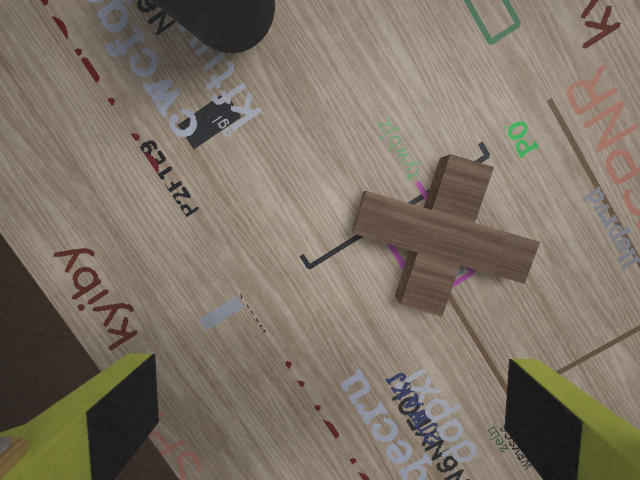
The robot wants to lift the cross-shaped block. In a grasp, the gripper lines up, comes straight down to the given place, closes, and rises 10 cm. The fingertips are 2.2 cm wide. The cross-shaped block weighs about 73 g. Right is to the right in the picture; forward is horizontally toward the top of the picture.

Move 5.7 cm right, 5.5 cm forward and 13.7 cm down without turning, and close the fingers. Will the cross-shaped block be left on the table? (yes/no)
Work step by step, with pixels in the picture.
Open fingertips: (337, 201) and (494, 202)
Their height above the table: 1.5 cm
Way in: clear.
The fingers overlap it by 0.7 cm from their tips.
Width at the pads: 8.0 cm
Once gripped, the pads press on it about 15° from head-on.
Weight: about 73 g
Center of mass: (440, 236), 2.5 cm horizontally from the middle of where it's gripped
The pads can hold that.
Answer: no
